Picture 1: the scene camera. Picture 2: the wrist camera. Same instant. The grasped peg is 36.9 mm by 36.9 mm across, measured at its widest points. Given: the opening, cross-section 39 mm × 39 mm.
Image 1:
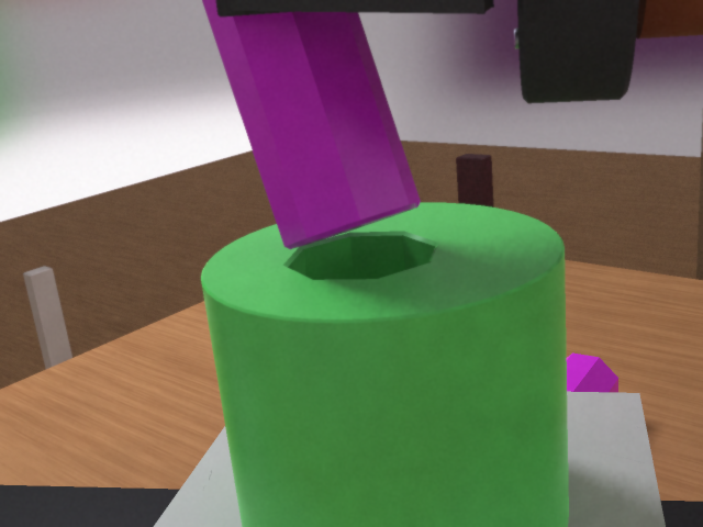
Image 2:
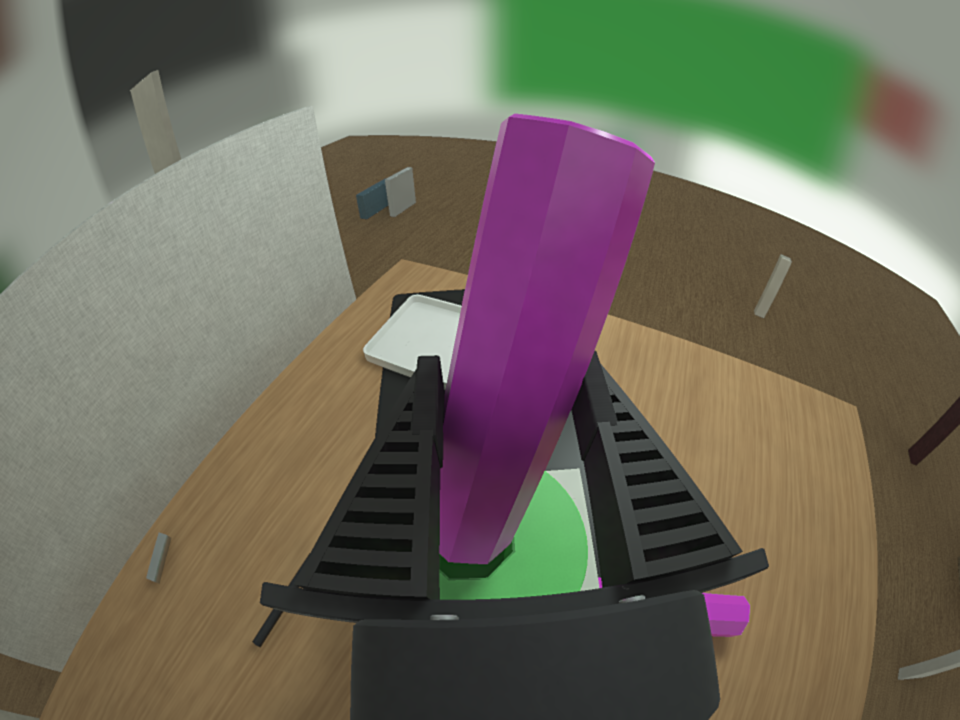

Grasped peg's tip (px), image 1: (354, 228)
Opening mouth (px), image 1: (361, 253)
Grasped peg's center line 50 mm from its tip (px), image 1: (297, 55)
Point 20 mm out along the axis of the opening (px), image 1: (354, 183)
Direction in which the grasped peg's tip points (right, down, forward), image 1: [0.31, 0.95, 0.02]
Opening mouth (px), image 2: (467, 535)
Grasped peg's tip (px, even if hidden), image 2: (466, 527)
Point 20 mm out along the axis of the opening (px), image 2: (465, 521)
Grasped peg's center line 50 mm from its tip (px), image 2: (492, 444)
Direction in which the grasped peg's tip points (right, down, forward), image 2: [-0.20, 0.85, 0.48]
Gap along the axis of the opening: 7.5 mm
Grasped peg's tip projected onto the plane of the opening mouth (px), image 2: (466, 533)
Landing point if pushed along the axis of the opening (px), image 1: (357, 254)
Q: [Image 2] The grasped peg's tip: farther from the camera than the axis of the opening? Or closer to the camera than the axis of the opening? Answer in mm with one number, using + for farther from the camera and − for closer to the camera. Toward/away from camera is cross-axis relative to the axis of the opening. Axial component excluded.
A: 1.3
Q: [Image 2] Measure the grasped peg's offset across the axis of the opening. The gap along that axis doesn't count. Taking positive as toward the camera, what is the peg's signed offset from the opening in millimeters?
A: -1.3 mm
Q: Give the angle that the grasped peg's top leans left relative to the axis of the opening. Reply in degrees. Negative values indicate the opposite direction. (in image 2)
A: -15
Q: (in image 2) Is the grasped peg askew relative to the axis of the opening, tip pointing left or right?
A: Left
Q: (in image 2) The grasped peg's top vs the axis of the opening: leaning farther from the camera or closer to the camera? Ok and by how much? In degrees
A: Farther, 15°
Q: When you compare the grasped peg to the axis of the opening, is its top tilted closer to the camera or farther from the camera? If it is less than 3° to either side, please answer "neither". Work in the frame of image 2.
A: Farther
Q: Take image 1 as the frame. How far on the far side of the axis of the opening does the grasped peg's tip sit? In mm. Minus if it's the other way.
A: 0.1
